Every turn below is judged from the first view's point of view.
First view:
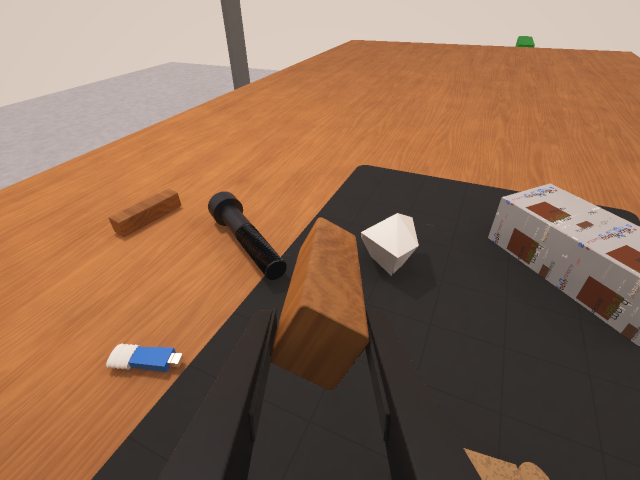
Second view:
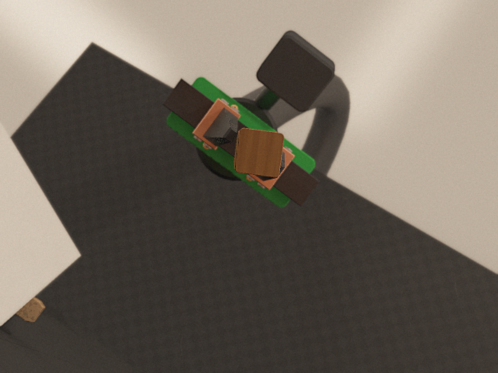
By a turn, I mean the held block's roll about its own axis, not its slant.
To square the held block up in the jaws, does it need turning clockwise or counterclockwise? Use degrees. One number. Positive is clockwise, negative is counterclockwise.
-29

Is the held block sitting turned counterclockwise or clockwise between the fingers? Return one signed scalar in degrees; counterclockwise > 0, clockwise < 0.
-29
